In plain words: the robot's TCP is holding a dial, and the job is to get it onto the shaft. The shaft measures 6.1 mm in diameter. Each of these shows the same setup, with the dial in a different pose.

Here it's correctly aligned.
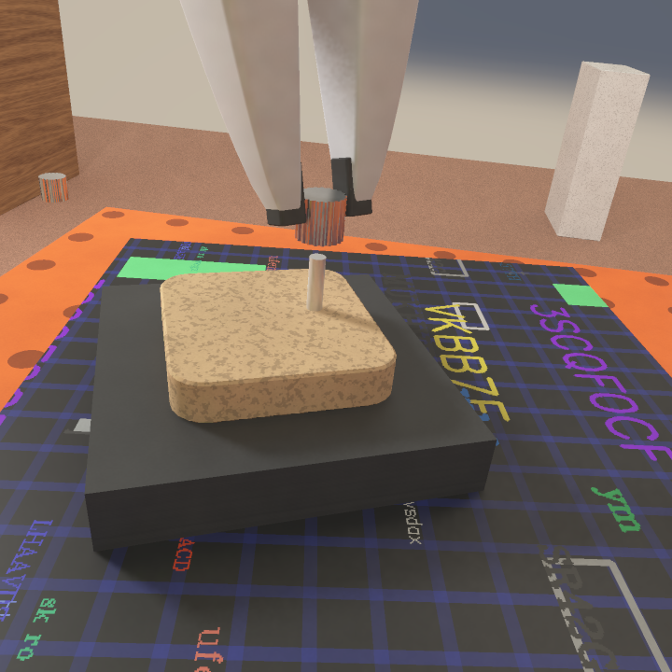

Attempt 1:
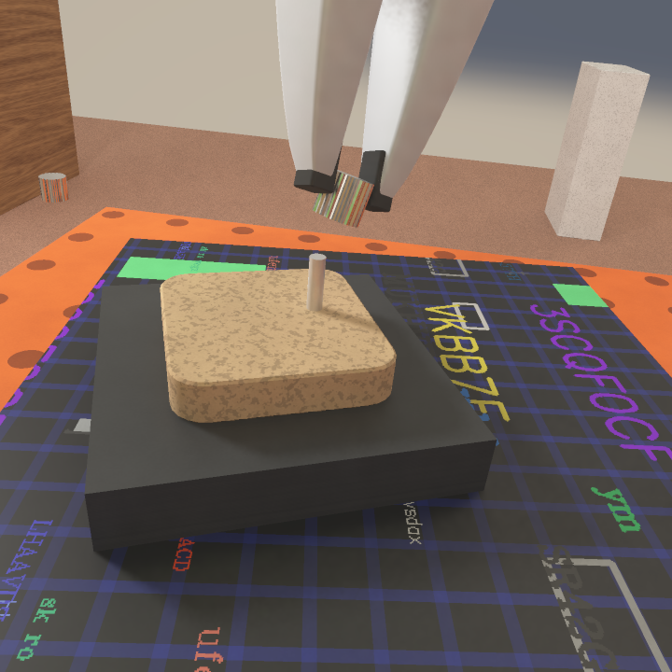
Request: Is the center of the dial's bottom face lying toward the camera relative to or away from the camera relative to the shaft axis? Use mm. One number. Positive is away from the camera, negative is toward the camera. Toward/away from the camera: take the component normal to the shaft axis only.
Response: 4

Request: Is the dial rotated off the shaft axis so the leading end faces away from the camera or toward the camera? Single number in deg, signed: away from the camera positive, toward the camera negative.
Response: -12

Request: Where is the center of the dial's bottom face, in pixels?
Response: [335, 218]

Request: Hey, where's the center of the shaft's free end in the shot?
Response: [317, 256]

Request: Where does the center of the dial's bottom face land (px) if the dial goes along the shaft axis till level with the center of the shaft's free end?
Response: [332, 254]

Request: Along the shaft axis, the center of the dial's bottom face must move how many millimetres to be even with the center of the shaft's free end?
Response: 14 mm
